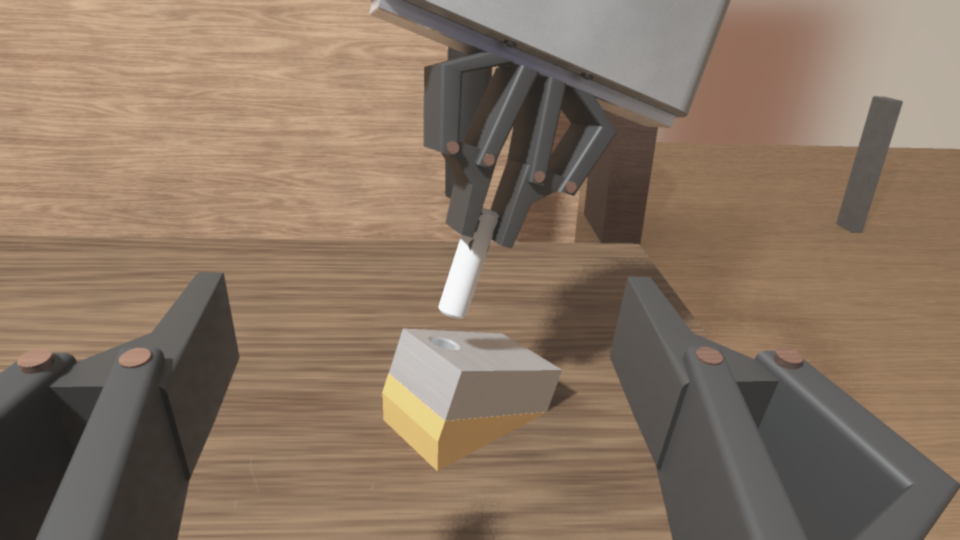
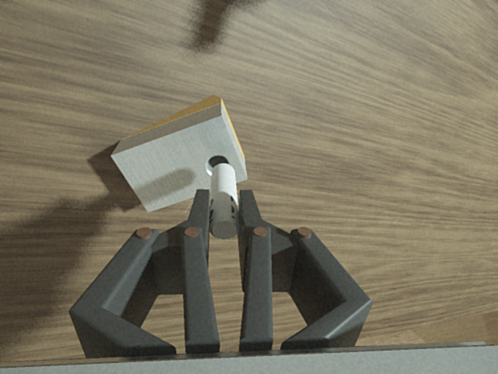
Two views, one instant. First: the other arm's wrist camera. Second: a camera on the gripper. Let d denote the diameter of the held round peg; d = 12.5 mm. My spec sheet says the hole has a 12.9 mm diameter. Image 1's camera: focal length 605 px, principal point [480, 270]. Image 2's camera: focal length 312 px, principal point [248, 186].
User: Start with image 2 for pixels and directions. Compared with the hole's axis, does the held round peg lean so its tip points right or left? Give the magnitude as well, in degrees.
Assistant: 0.1° left
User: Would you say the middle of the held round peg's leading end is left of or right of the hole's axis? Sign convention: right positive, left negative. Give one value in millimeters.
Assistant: 2.7
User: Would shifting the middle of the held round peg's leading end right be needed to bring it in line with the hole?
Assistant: no
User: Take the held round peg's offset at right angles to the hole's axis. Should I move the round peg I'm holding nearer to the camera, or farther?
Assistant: I should move it farther.
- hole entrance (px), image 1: [444, 342]
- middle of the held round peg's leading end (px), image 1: [451, 314]
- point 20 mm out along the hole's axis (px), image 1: [458, 300]
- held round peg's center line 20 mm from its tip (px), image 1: [465, 270]
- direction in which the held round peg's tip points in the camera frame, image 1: [-0.31, 0.94, 0.16]
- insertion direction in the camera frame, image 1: [-0.31, 0.94, 0.16]
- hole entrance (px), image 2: [218, 166]
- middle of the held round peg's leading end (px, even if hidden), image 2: [223, 172]
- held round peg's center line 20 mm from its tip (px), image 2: [223, 193]
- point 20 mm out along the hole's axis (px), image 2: [217, 184]
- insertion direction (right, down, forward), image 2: [-0.08, -0.53, 0.84]
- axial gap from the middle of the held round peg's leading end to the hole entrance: 14.6 mm
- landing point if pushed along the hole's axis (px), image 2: [222, 160]
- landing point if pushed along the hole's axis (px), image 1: [441, 345]
